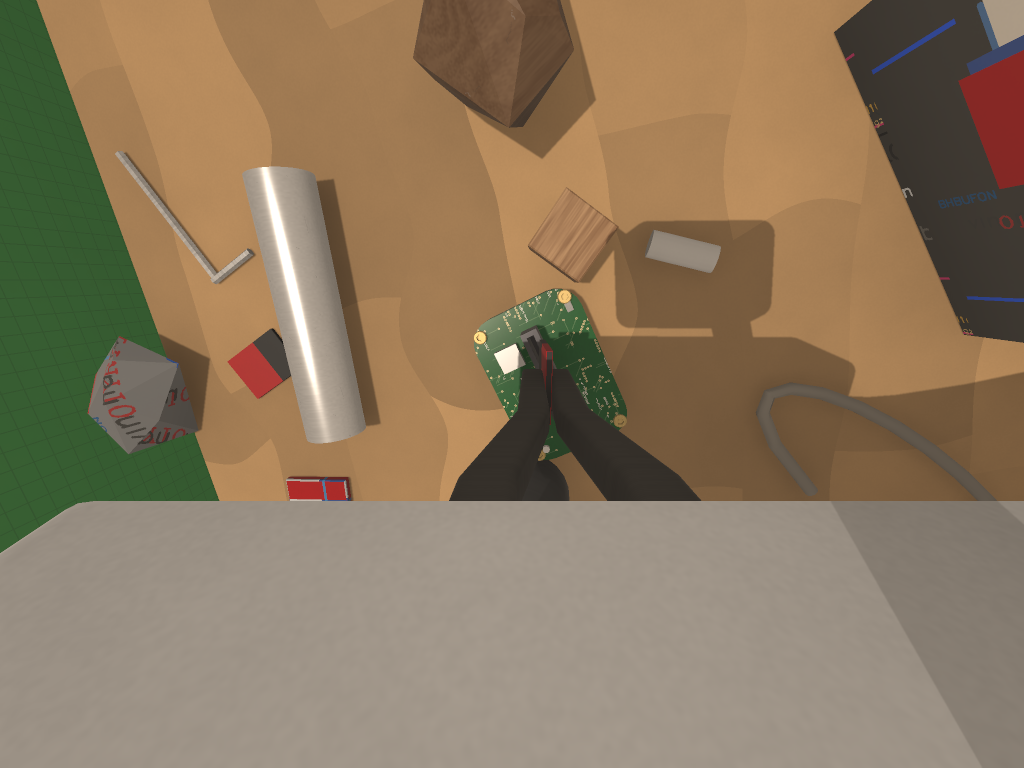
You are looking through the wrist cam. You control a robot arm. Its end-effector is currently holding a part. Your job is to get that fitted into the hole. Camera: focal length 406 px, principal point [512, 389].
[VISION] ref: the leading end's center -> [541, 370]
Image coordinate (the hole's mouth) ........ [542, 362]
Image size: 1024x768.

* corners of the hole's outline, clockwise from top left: [527, 338], [533, 335], [557, 386], [551, 389]
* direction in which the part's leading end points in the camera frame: [0.00, -0.23, 0.97]

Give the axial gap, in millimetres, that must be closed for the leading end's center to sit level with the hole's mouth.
Can't tell exactly from nearly end-on: roughly 6 to 25 mm. A look from the side would settle it.
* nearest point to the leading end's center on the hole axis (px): [542, 371]
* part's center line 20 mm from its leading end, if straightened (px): [541, 382]

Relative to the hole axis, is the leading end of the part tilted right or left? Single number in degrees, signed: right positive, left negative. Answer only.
-4

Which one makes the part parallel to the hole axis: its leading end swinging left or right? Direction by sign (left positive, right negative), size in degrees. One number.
-4

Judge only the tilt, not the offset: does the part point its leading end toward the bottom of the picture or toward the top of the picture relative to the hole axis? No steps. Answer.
down

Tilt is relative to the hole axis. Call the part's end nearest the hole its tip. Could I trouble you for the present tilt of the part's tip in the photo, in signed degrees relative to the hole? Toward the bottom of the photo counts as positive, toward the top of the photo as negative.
+2°

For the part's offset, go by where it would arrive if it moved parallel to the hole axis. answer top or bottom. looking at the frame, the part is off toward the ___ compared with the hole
top

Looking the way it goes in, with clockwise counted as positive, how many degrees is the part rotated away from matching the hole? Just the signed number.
+26

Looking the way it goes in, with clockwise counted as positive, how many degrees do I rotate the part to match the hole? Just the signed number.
-26
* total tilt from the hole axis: 5°
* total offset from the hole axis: 1 mm
